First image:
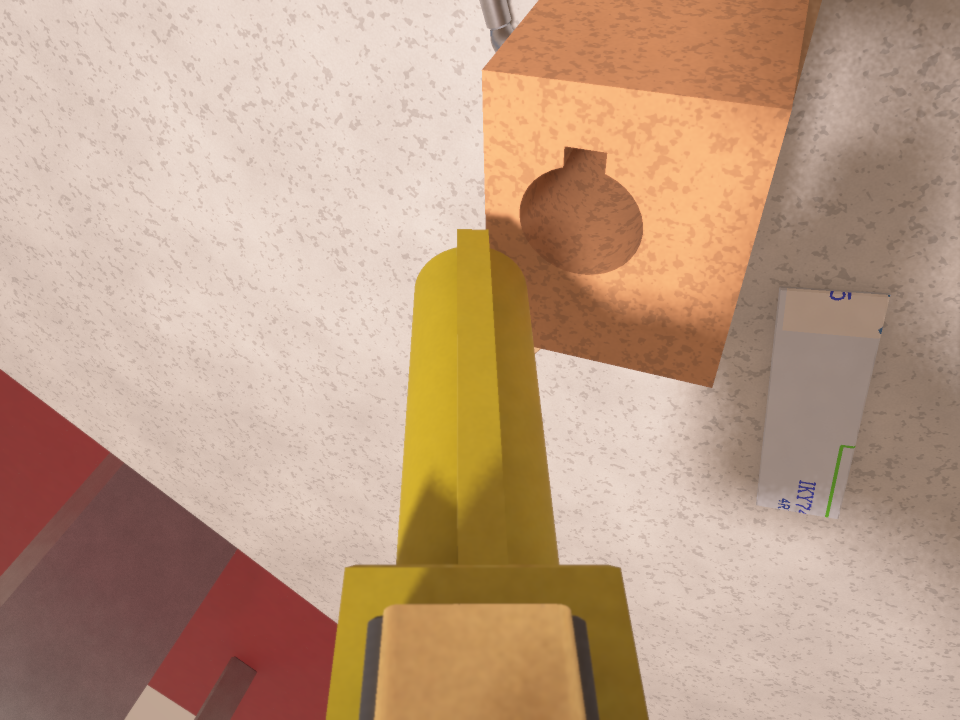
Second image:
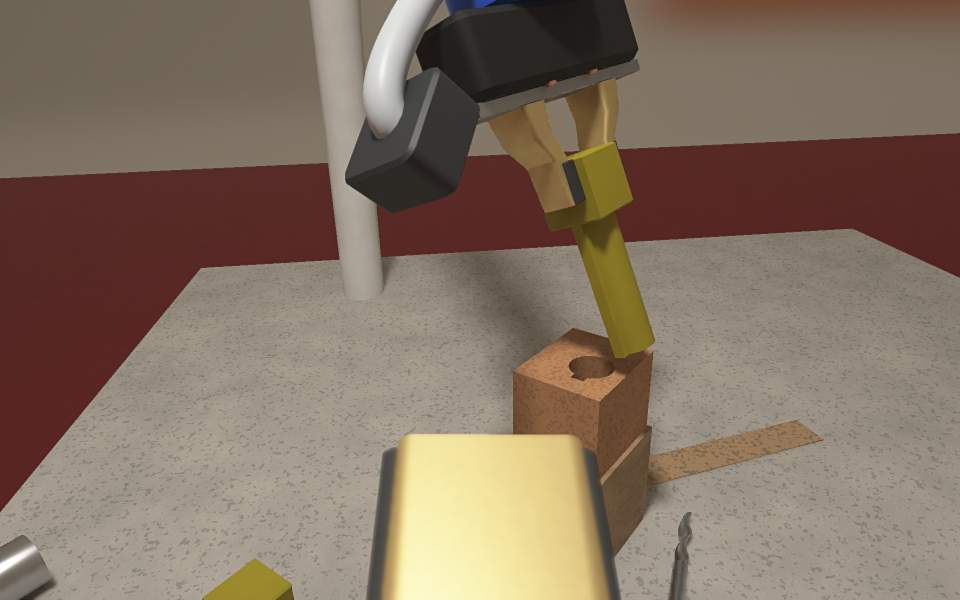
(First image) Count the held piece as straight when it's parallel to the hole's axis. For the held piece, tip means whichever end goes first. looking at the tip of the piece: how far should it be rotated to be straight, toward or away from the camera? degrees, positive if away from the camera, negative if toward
-10.7°
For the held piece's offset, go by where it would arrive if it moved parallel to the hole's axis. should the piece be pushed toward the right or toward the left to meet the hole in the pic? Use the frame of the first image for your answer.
toward the right
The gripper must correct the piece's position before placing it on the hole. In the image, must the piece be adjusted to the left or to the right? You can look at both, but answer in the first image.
To the right
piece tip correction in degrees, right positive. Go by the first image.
18.9
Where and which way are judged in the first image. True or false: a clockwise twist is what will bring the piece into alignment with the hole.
False
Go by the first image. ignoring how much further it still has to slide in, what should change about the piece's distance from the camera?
make it closer
